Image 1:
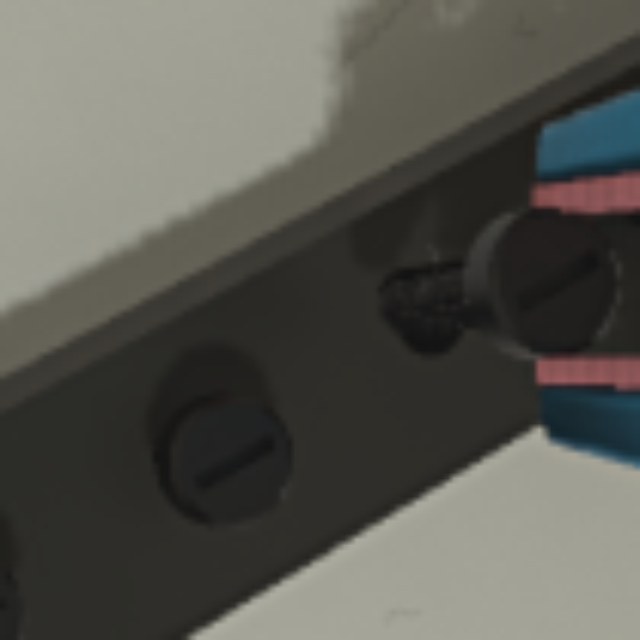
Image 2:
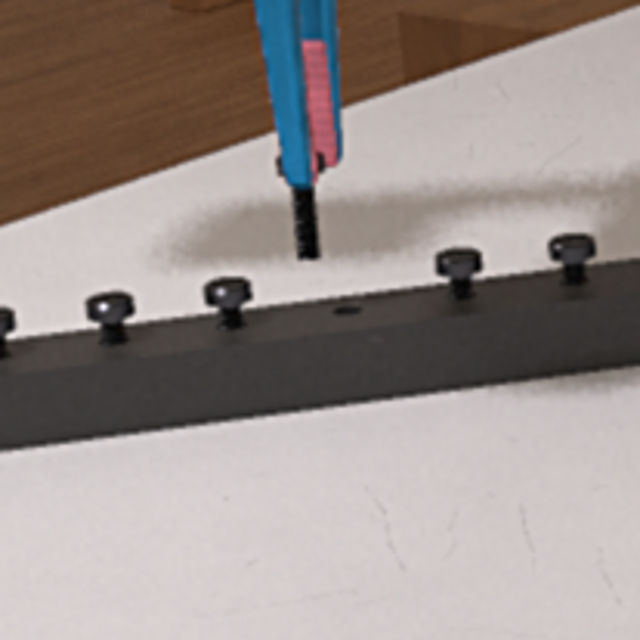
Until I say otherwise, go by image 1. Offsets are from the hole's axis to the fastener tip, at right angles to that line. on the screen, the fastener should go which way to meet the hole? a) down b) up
a
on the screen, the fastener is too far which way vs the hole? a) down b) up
b
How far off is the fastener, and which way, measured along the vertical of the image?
1.4 mm toward the top
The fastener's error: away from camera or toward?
Toward the camera.
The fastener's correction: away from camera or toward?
Away from the camera.
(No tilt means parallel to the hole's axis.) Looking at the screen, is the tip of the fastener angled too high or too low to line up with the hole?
Too low
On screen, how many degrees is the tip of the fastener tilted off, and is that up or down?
2.5°, down
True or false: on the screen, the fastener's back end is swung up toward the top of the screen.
True
